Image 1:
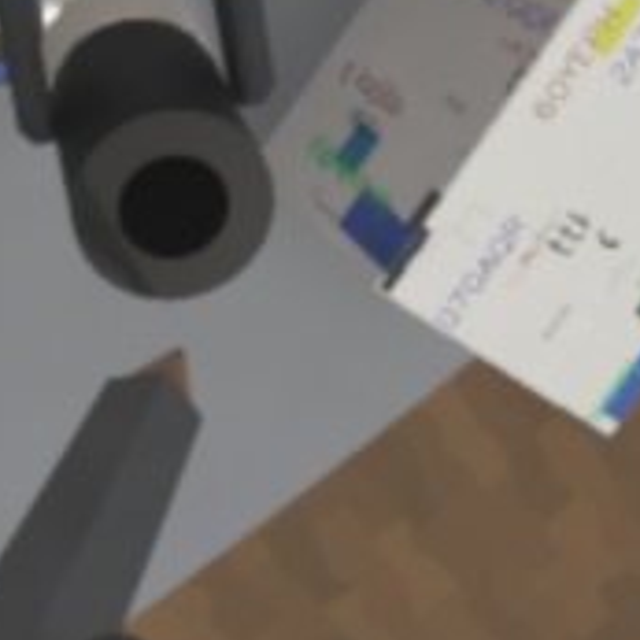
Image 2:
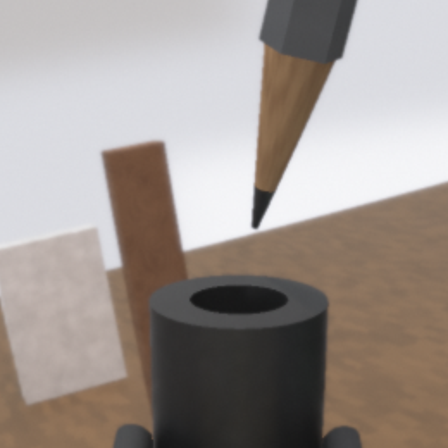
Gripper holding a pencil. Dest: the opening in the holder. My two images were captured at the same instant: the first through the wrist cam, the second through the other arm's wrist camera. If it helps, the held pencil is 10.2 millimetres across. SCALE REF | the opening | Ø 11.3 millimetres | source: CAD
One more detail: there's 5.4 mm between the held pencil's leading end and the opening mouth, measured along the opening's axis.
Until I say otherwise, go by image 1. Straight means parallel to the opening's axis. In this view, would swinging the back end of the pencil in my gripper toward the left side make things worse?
Yes
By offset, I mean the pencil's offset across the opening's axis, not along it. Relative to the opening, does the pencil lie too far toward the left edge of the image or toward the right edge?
It lies too far toward the left edge.
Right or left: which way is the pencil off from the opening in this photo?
It's off to the left.
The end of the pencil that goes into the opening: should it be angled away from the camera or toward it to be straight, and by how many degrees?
Toward the camera, 17°
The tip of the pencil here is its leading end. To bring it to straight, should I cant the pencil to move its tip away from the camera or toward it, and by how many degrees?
Tip toward the camera, 17°
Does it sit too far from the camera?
Yes.
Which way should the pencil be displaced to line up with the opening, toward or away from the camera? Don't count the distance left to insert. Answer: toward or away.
toward
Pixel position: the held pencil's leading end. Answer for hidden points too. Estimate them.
[179, 352]
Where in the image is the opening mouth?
[173, 207]
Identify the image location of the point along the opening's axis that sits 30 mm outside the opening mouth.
[221, 347]
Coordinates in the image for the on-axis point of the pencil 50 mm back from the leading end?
[94, 528]
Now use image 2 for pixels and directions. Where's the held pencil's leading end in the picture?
[254, 227]
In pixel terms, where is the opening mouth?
[238, 298]
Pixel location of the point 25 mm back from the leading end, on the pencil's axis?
[302, 42]
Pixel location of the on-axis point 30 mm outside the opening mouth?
[239, 32]
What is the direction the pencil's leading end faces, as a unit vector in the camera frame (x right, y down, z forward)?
[-0.20, 0.90, 0.39]
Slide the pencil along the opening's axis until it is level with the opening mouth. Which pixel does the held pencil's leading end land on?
[254, 268]
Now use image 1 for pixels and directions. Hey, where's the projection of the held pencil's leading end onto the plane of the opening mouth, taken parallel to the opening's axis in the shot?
[172, 327]
